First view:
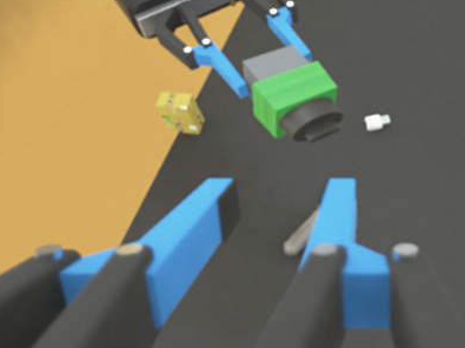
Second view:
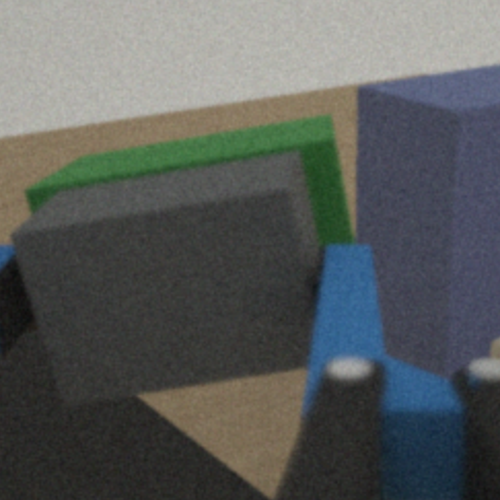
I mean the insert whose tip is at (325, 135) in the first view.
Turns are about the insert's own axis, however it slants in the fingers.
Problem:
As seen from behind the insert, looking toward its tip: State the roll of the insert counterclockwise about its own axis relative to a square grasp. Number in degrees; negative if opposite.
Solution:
10
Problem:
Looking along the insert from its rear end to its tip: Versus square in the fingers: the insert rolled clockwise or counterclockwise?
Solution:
counterclockwise
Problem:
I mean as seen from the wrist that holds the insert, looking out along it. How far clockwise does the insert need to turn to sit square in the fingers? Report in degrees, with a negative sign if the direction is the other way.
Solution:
10
